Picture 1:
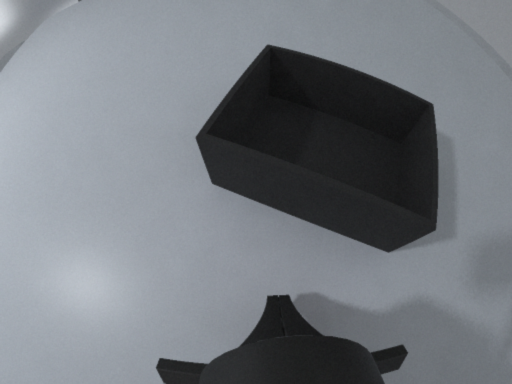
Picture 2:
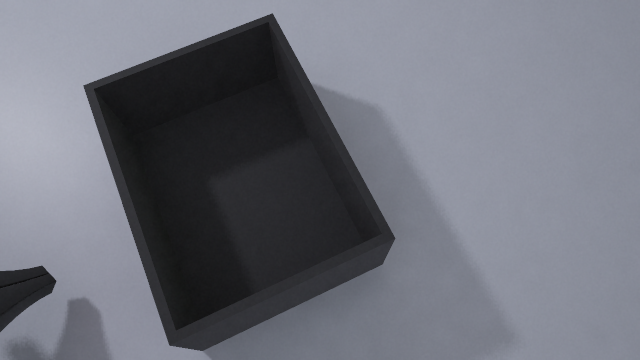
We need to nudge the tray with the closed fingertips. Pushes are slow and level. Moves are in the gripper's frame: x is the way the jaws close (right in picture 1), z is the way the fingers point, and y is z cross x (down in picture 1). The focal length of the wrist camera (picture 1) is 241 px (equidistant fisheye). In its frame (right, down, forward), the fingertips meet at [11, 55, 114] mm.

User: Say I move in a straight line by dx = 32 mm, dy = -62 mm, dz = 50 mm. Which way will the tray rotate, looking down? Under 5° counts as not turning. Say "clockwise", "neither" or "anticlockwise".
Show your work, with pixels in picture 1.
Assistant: The push goes from [277, 300] to [322, 164].
In picture 1, it goes mostly up.
The center of mass is at [328, 144]. Projected to the push's height, it's at [327, 148].
The push's line passes through the center of mass.
Pushing up, through the center of mass, slides it with almost no turn.
Answer: neither

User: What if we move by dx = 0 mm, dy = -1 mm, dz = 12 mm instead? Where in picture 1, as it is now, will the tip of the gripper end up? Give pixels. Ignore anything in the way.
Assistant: [276, 284]
